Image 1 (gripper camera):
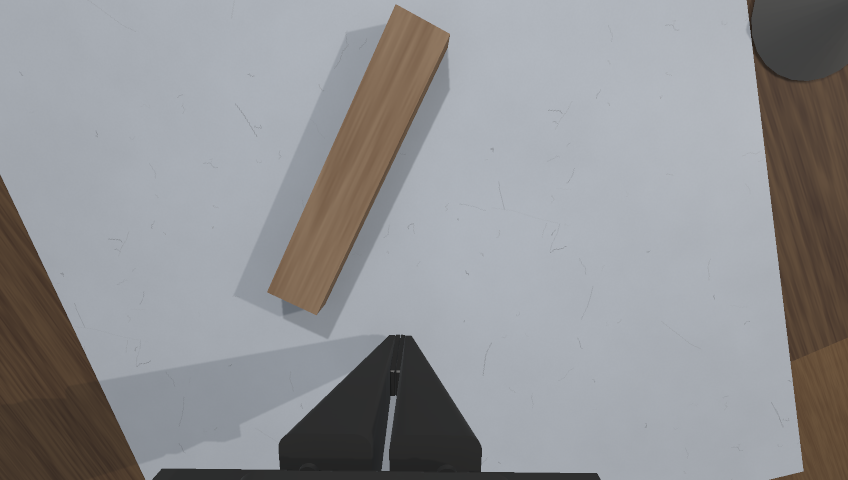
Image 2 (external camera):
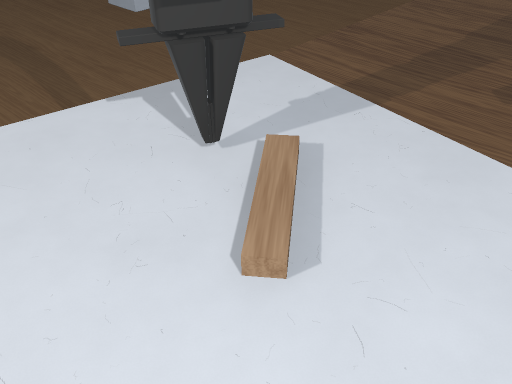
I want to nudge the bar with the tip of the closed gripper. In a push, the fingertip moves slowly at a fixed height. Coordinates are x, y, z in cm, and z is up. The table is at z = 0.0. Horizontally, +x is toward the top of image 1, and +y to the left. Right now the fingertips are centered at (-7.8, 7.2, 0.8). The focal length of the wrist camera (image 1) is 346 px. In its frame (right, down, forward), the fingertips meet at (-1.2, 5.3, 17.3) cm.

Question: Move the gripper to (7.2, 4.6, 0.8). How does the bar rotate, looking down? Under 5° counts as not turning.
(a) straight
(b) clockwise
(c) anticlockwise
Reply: a
